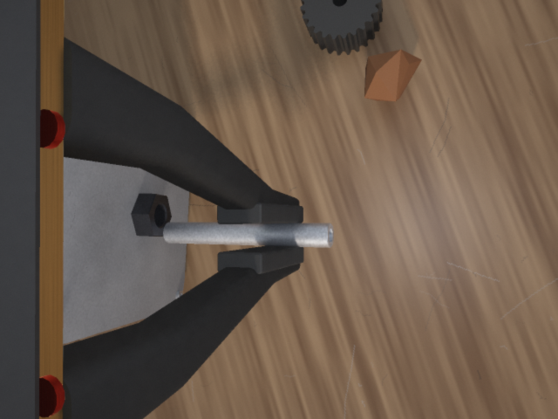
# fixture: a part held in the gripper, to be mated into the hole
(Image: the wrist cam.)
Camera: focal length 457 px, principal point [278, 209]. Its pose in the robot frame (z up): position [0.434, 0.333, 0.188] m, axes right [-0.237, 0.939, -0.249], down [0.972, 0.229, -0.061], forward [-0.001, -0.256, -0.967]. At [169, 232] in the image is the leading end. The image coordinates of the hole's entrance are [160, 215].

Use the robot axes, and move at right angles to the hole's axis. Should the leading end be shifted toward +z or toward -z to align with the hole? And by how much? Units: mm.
+z, 6.2 mm
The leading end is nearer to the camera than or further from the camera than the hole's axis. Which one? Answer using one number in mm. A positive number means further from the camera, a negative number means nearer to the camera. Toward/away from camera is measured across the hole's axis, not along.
6.2
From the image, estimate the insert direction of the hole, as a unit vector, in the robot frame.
[0.20, -0.98, 0.00]
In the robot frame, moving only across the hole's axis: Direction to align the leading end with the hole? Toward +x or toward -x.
-x
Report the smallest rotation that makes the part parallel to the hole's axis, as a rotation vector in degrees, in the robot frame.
[-8, -2, -1]
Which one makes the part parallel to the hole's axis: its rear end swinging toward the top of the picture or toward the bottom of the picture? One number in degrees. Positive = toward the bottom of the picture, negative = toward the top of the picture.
1.5
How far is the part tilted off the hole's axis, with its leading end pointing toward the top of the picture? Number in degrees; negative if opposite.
-1.5
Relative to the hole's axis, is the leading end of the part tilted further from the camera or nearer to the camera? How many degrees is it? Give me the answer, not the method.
Further, 8.1°
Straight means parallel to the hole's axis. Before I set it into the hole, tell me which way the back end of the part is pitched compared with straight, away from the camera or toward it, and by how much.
Toward the camera by 8.1°
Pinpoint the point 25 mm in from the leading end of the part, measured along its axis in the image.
[226, 233]
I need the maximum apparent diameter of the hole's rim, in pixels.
22 px
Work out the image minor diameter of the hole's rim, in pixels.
11 px
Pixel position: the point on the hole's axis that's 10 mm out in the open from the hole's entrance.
[185, 216]
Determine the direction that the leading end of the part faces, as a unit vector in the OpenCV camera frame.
[-0.92, 0.00, 0.38]
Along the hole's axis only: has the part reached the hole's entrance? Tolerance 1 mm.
Yes
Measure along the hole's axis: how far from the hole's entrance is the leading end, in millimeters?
0.7 mm
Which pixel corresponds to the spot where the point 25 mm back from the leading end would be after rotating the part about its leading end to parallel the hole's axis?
[230, 235]
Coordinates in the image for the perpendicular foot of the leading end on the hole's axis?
[162, 215]
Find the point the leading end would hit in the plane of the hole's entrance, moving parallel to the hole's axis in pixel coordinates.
[167, 232]
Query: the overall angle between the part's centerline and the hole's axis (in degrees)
8.2°
